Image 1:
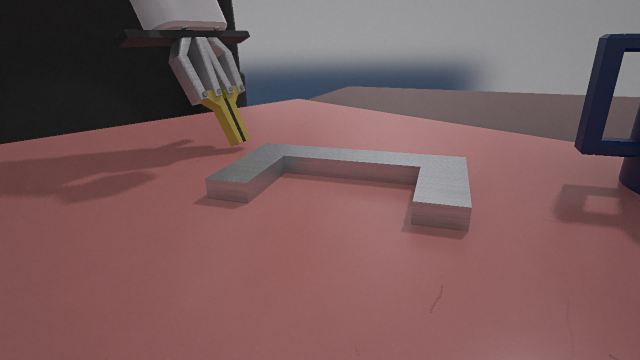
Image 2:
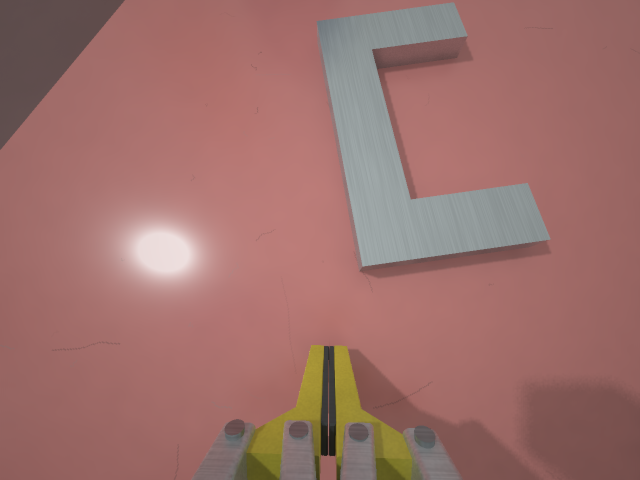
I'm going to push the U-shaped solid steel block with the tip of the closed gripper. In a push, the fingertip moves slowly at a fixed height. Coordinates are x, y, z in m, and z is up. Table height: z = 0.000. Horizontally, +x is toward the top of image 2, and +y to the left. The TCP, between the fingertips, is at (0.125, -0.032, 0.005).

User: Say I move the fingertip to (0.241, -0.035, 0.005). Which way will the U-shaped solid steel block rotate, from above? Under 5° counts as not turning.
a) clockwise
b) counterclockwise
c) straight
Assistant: c

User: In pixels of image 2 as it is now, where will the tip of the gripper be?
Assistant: (332, 114)

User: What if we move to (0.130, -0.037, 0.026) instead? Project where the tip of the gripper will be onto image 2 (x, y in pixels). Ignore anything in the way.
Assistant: (346, 349)

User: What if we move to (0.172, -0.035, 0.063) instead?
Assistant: (341, 174)

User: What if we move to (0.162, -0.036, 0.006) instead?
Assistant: (339, 264)

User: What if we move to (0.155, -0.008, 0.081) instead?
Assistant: (172, 213)
